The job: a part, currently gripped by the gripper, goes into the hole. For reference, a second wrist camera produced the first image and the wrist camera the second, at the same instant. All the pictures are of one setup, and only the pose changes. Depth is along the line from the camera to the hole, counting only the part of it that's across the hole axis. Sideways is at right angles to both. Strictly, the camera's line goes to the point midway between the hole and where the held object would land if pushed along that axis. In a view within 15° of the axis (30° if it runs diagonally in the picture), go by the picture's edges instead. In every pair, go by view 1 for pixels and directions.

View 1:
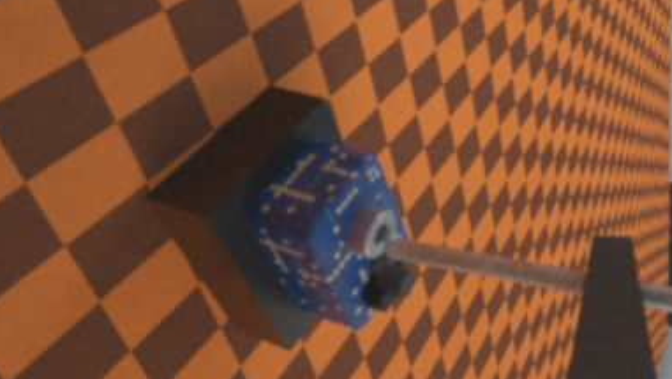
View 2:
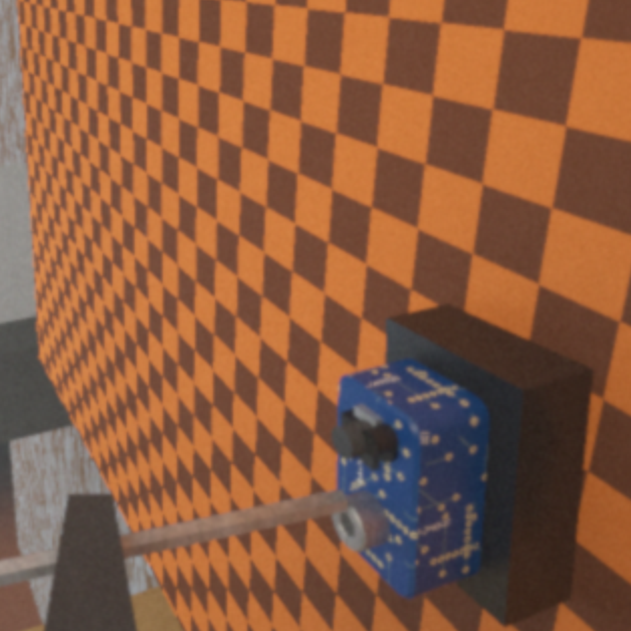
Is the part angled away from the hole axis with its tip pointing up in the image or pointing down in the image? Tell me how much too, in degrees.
Down, 5.8°
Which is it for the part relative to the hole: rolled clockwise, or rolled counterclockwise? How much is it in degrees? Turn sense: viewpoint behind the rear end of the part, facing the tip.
Counterclockwise, 5.2°
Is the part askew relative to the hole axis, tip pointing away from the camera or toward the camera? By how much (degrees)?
Toward, 3.2°
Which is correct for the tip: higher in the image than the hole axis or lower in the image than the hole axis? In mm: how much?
Lower, 1.9 mm
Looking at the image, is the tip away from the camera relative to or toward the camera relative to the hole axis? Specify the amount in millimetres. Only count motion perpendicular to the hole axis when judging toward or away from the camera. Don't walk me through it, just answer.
Away, 5.2 mm

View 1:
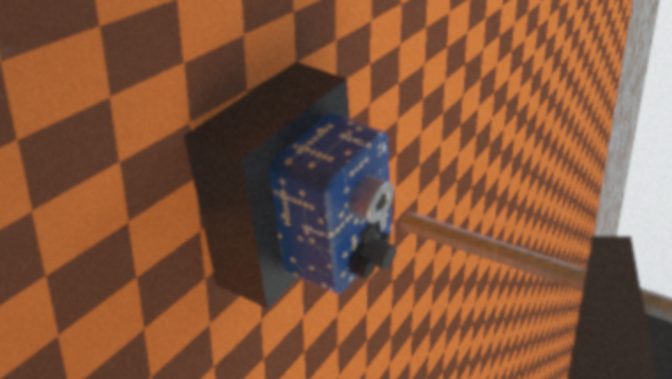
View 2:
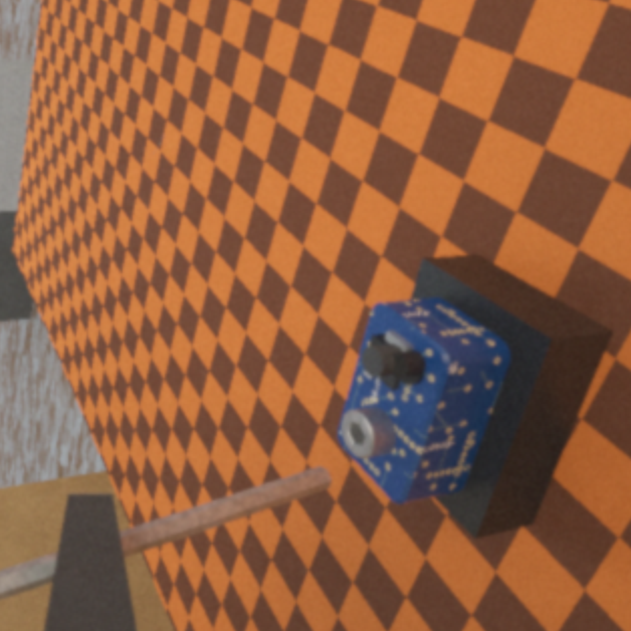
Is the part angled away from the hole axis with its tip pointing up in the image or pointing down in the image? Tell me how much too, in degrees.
Down, 2.5°
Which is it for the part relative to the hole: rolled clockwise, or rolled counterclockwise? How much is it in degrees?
Clockwise, 6.7°
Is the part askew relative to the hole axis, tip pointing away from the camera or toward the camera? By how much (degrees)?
Away, 6.7°
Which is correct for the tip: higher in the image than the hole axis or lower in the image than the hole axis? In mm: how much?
Lower, 1.8 mm
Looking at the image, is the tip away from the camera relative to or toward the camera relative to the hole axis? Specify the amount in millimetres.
Toward, 6.7 mm

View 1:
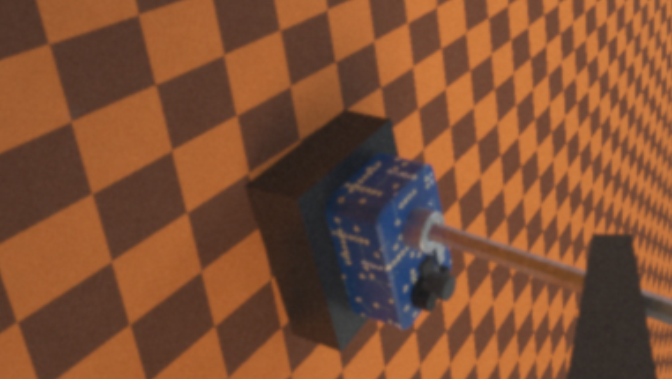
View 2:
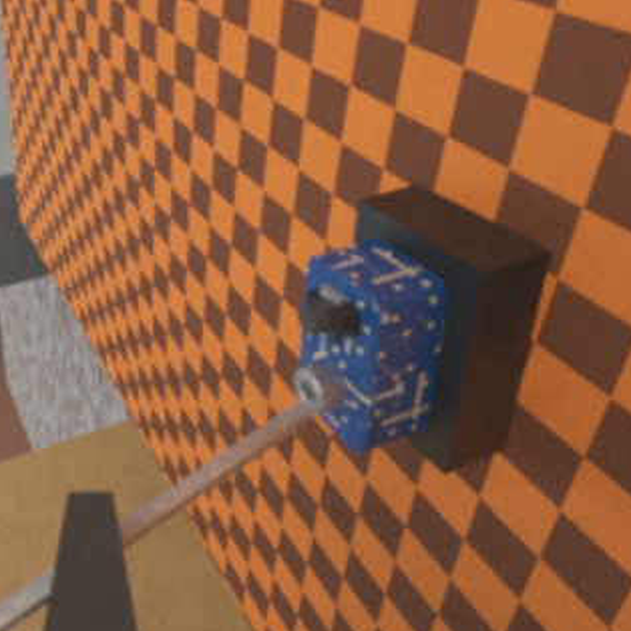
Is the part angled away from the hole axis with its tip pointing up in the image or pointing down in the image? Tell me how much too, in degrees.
Up, 2.5°
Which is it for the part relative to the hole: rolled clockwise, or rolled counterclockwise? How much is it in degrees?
Counterclockwise, 0.7°
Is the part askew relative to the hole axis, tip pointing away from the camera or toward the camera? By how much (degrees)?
Away, 12.0°
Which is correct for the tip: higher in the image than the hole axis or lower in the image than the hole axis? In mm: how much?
Higher, 0.3 mm
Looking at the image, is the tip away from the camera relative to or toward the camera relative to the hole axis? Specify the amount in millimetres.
Toward, 3.3 mm
